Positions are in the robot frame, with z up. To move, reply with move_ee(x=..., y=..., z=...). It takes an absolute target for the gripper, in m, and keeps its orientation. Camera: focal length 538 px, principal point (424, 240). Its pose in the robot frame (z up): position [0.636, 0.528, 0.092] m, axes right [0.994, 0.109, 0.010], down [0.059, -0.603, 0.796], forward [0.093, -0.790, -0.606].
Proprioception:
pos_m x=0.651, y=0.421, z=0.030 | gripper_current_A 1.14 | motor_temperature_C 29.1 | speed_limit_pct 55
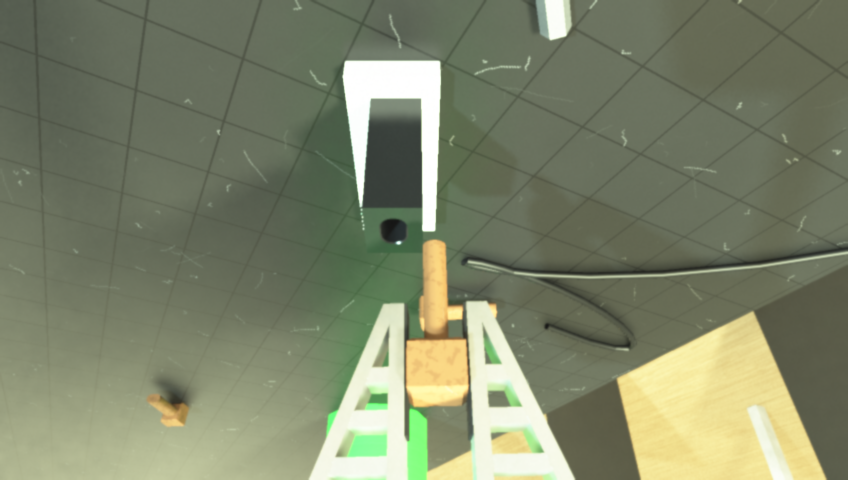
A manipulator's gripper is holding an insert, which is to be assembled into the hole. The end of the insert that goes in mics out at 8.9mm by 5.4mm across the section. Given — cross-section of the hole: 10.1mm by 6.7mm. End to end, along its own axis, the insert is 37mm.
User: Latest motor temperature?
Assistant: 29.1 C
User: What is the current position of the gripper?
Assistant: x=0.651, y=0.421, z=0.030
